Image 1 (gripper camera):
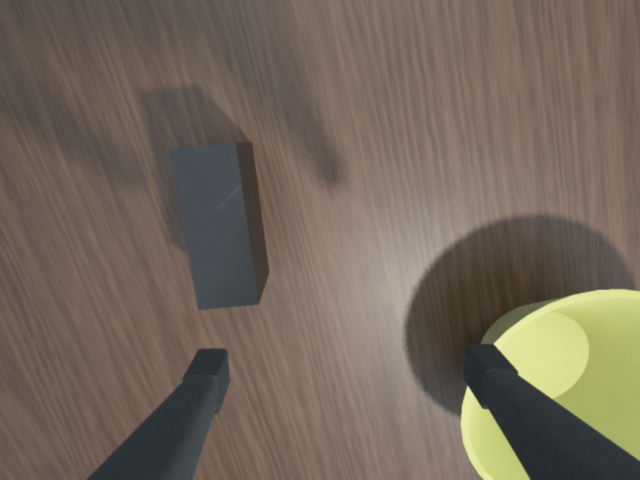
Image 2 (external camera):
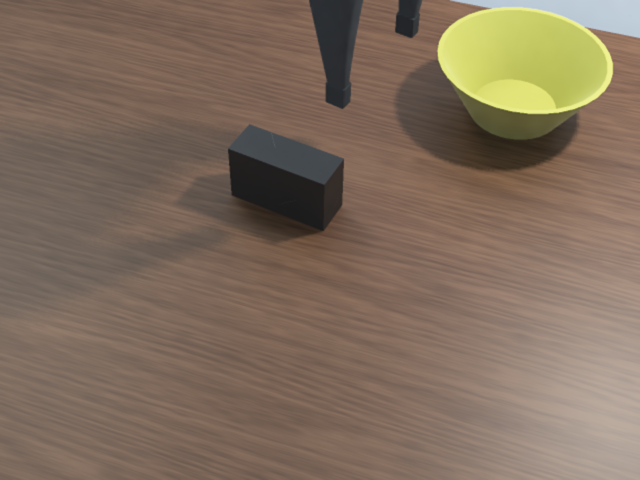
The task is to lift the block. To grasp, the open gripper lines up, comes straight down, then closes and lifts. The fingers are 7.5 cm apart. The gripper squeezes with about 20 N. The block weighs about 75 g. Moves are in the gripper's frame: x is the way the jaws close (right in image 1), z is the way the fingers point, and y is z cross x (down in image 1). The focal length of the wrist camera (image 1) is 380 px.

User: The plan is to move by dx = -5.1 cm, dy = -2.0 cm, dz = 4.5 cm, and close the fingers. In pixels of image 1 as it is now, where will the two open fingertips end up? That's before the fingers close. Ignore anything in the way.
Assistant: (125, 263) and (305, 261)

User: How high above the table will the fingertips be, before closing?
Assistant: 4.8 cm

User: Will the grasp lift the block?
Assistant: No.
